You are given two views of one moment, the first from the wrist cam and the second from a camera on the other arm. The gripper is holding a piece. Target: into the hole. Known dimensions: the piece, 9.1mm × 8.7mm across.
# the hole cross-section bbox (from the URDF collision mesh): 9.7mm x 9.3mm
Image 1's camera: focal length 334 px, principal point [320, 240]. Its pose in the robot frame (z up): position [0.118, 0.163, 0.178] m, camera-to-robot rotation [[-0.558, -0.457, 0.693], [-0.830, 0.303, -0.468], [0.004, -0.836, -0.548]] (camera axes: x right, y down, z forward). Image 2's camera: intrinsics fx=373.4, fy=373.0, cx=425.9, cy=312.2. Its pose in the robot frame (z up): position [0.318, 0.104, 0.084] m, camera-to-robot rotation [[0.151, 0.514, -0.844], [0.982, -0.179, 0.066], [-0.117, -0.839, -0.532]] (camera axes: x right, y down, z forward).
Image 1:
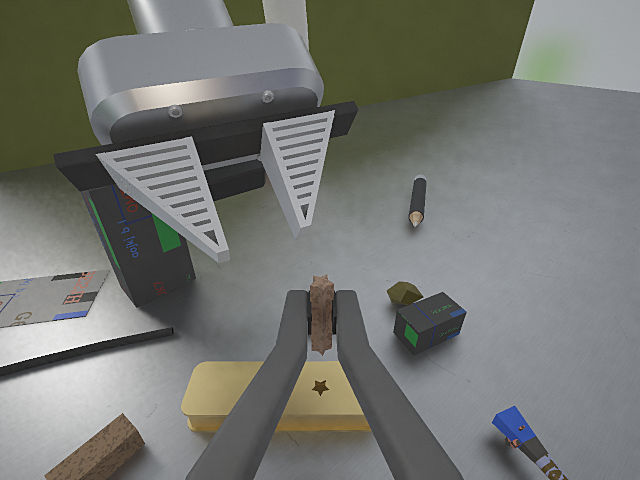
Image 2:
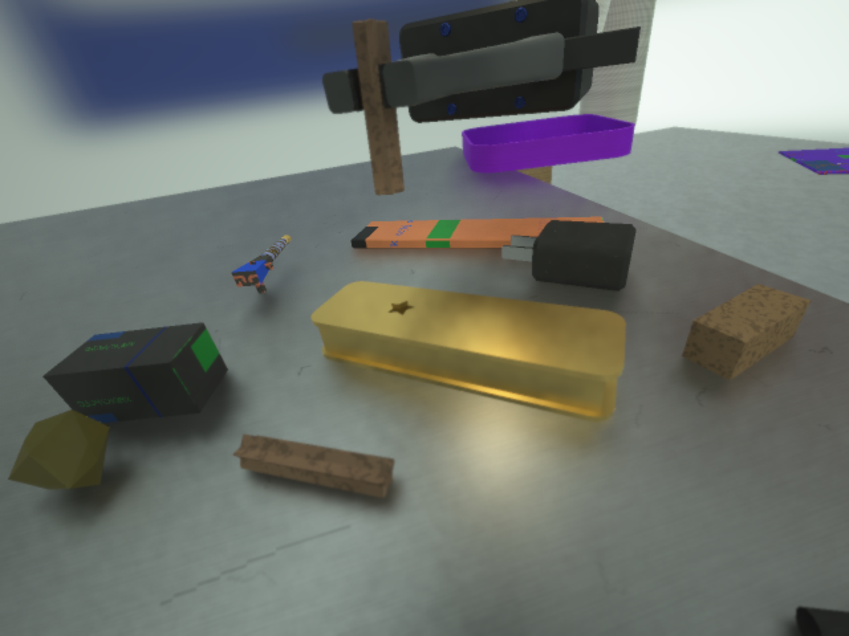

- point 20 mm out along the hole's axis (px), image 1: [320, 363]
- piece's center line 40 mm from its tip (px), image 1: [321, 285]

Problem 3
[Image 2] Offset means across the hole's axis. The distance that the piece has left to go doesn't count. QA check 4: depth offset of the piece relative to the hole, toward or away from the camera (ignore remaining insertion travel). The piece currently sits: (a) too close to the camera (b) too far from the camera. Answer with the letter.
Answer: b
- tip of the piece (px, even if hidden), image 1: [321, 347]
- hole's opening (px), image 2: [400, 307]
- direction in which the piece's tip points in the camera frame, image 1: [0.00, 0.79, 0.62]
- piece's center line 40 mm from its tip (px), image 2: [369, 32]
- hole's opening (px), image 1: [320, 387]
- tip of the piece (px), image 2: [389, 193]

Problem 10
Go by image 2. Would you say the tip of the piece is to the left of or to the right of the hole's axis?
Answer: right

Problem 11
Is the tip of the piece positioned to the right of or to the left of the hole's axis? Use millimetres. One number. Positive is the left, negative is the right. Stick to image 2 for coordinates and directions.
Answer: -3
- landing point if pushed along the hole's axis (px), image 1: [320, 396]

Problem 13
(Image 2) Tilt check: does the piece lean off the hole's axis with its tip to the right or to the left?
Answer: left

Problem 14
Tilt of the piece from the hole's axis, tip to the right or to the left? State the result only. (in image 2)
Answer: left
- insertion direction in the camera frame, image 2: [0.12, 0.84, 0.53]
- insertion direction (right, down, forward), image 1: [0.00, 0.84, 0.55]

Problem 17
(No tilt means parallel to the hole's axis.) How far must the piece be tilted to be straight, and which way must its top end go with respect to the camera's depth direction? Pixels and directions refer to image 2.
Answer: 4 degrees, top end toward the camera

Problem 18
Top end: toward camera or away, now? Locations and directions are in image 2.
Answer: away
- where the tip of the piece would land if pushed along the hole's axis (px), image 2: [407, 300]
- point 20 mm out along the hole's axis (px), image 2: [391, 255]
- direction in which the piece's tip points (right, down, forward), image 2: [0.08, 0.88, 0.47]

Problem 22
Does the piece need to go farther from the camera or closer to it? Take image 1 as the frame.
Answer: Farther from the camera, by 5 mm.

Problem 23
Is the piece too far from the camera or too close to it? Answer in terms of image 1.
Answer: Too close to the camera, by 5 mm.
